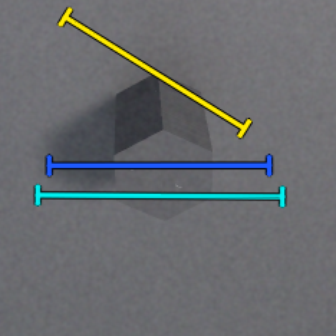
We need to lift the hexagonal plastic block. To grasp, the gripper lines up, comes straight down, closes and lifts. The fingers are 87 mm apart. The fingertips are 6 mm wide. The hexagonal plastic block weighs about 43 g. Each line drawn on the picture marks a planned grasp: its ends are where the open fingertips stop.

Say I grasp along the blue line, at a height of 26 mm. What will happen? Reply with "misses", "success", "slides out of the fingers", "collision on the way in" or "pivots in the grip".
success
